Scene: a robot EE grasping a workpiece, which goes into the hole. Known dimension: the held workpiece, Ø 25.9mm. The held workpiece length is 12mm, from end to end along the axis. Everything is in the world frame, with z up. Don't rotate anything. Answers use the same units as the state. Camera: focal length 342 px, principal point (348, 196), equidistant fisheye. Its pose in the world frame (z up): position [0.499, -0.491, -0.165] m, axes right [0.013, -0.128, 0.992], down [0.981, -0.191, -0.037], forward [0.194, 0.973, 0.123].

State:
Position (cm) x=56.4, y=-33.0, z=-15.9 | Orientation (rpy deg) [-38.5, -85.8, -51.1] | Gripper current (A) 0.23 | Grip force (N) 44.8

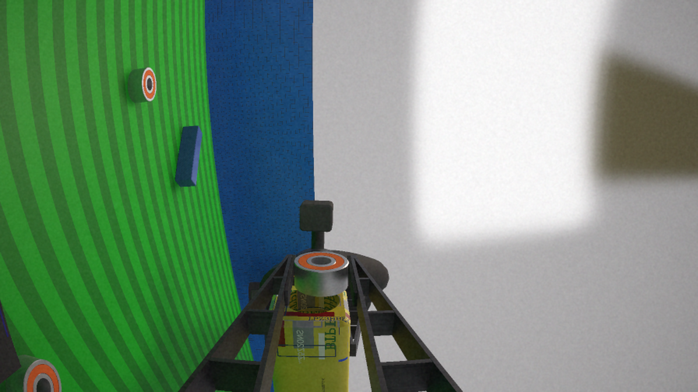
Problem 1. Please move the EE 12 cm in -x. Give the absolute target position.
x=44.4, y=-33.0, z=-15.9
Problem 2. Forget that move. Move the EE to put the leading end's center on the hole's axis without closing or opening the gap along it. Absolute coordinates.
x=56.4, y=-33.4, z=-16.3
